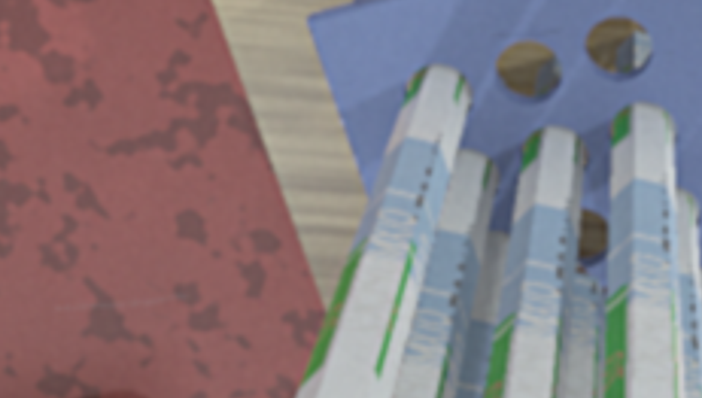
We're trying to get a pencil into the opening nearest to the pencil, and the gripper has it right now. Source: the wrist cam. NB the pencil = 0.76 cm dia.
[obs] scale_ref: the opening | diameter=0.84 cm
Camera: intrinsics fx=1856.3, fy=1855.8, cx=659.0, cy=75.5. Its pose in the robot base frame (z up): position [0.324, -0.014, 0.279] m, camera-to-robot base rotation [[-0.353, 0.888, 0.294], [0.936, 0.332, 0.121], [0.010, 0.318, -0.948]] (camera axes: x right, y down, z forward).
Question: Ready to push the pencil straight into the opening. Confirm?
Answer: Yes. It's lined up and straight, so push it straight in.
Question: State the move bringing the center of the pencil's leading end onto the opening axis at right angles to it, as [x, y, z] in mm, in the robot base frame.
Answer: [0.1, 0.0, 0.0]
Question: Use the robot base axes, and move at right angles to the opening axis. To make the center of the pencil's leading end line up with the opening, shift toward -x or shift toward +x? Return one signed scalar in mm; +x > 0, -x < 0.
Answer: 0.1
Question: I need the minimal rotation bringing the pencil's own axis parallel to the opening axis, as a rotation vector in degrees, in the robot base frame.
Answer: [0, 0, 0]
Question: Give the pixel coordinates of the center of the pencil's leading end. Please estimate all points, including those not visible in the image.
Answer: (577, 265)
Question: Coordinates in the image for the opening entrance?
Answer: (579, 238)
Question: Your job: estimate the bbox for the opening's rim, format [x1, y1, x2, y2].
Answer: [546, 208, 612, 268]
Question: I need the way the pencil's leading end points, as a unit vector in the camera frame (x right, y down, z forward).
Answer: [-0.01, -0.32, 0.95]
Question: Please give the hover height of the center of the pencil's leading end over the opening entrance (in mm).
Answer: 8.7 mm
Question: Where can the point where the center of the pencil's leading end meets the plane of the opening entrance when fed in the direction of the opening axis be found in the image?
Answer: (580, 237)
